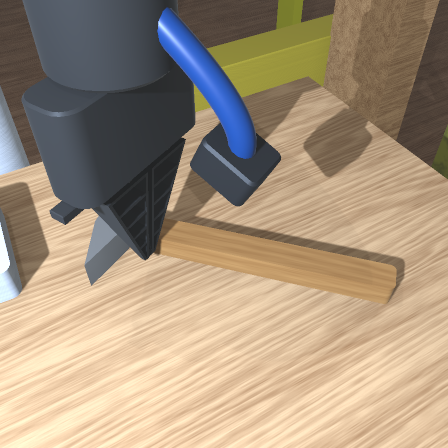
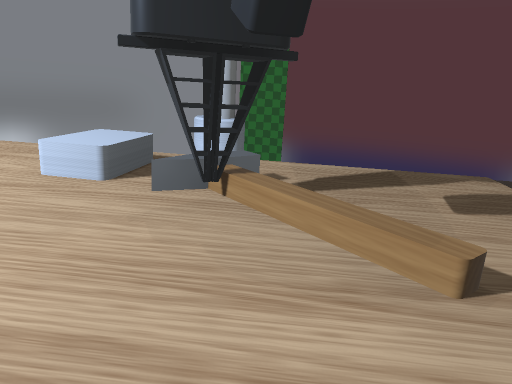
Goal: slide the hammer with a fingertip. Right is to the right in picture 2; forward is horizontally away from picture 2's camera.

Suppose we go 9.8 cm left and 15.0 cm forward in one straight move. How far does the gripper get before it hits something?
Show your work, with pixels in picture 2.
Path of the gripper's tip: (210, 181) to (133, 142)
Height above the table: 1.2 cm to 1.2 cm
After 2.1 cm, a finger hits the hammer at (186, 159).
Answer: About 2.1 cm
